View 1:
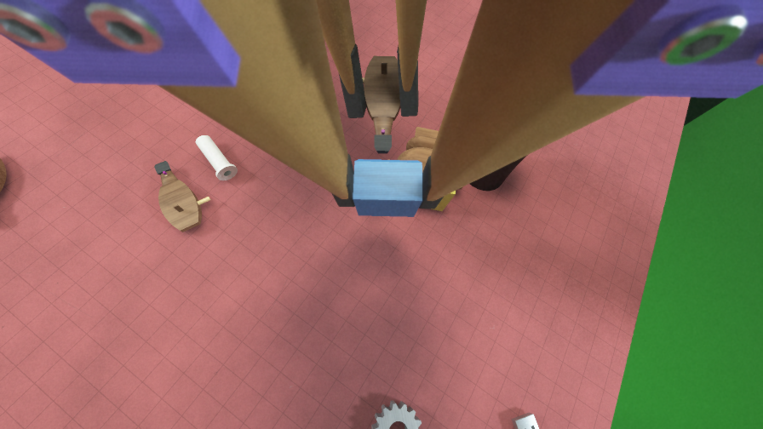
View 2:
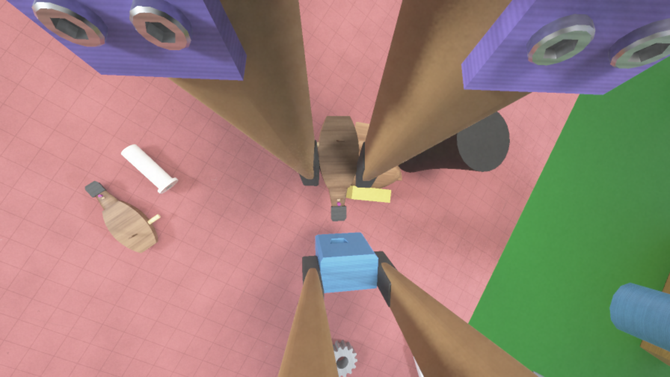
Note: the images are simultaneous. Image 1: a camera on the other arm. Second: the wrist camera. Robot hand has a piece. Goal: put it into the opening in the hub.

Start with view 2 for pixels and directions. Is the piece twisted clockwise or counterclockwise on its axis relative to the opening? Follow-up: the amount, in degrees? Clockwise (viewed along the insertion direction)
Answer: Unclear from this view: somewhere between 10° clockwise and 20° counterclockwise. A closer look or another angle would help.
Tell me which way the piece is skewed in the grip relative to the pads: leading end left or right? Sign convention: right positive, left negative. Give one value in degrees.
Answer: 2
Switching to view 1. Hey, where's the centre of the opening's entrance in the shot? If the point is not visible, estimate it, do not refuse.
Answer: (382, 174)
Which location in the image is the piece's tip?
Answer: (382, 152)
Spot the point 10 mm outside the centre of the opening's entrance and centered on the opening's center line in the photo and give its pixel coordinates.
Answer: (383, 154)
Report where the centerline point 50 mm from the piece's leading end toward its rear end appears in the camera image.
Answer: (384, 63)
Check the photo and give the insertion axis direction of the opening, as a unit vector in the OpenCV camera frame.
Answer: [-0.02, 0.98, -0.22]
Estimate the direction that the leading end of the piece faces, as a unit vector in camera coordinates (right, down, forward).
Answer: [-0.02, 0.98, -0.22]
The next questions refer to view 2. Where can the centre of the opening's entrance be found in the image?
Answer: (338, 240)
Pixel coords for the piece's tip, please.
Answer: (338, 220)
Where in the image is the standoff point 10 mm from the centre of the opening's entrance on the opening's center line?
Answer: (338, 223)
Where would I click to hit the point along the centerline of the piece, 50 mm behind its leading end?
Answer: (338, 122)
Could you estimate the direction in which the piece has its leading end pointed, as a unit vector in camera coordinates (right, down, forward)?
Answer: [0.00, 0.97, 0.23]
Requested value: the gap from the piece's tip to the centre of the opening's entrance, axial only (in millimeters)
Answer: 11.6 mm
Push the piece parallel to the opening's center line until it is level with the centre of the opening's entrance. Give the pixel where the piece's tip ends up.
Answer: (337, 240)
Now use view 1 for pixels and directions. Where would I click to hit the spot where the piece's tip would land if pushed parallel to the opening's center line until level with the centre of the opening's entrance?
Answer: (382, 174)
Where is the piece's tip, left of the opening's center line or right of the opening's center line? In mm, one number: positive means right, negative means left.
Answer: -0.3
